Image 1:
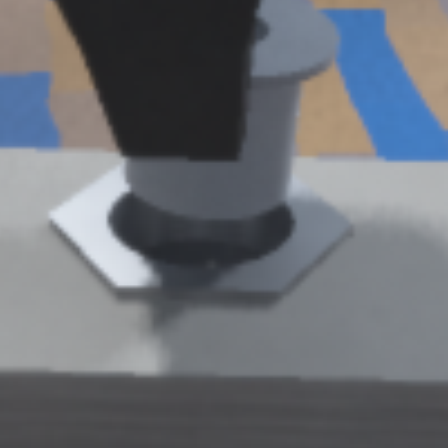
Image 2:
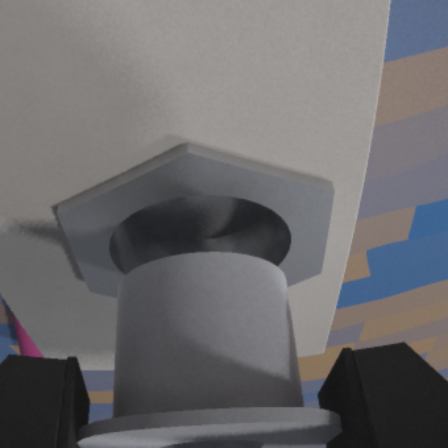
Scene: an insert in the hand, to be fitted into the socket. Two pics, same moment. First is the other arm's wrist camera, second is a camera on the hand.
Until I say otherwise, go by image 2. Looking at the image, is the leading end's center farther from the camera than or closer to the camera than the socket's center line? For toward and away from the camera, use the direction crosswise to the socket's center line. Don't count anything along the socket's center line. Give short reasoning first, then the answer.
Image 2: leading end at (202, 291), socket at (200, 251)
Image 1: leading end at (207, 177), socket at (201, 219)
Let g be the gap along the axis, d the offset away from image 2's camera, and s the offset to the right in image 2
s ≈ -0.1 mm
In image 2 it looks 7.0 mm out along the axis: 0.83 g + 0.55 d = 7.0
In image 1 it looks 0.7 mm across the axis (right is positive): 1.0 d + 0.05 s = 0.7
Solving: g = 8.0 mm, d = 0.7 mm
So: Farther

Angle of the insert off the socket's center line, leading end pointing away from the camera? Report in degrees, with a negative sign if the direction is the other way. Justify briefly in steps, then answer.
Leading end at (202, 291)
20 mm back along its center line: (207, 405)
If it were straight, that would be at (208, 403)
The difference has a component of 2.6 px farther from the camera
At about 1.95 px/mm, that's 2.6 / 1.95 = 1.3 mm
Its back end leans asin(1.3 / 20) = 4° that way, so its leading end points closer to the camera
So: -4

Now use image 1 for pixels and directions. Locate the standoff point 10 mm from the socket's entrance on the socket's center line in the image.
(202, 166)

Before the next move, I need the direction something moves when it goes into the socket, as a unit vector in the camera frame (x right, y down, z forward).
[-0.05, 0.85, 0.52]

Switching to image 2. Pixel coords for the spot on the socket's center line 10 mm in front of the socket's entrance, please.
(203, 300)

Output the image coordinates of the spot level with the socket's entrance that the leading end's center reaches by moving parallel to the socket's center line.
(200, 253)

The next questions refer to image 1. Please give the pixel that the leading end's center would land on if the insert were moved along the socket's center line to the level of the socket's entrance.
(206, 219)
